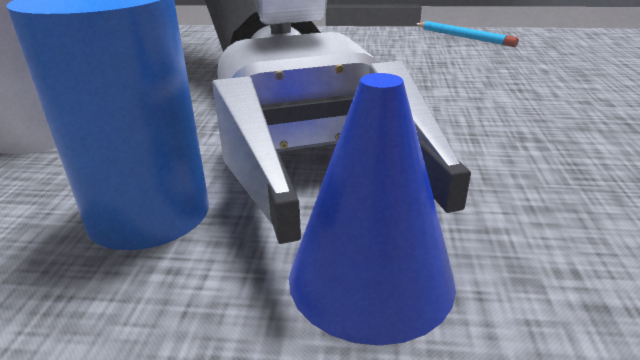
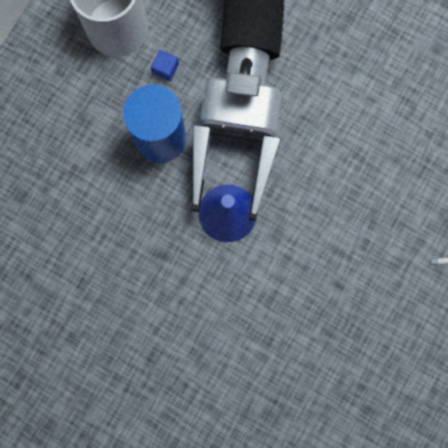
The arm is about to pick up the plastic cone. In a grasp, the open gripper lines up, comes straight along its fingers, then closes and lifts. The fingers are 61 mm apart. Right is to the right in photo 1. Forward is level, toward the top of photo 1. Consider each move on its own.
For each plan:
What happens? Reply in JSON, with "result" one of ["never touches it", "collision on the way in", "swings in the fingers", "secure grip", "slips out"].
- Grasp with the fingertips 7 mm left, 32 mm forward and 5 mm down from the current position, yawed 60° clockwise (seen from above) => {"result": "collision on the way in"}
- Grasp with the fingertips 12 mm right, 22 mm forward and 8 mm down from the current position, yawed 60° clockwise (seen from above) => {"result": "slips out"}
